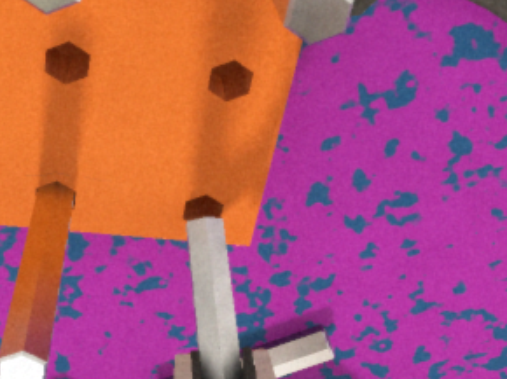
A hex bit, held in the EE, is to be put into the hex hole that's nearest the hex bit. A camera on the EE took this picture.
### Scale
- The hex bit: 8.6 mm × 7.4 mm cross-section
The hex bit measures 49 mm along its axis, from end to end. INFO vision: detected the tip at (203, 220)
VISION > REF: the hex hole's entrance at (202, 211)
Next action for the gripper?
Tilt the hex bit's rear end 34° nearer to the camera, pivoting on its tip. Twist it 9° clockwise, as seen from its rear end. Then push it straight in.
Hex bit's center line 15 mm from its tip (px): (212, 297)
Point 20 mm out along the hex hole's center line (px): (211, 287)
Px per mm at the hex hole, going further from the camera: 3.7
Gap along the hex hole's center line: 2.2 mm
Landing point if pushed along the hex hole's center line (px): (203, 212)
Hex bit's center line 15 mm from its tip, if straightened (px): (210, 276)
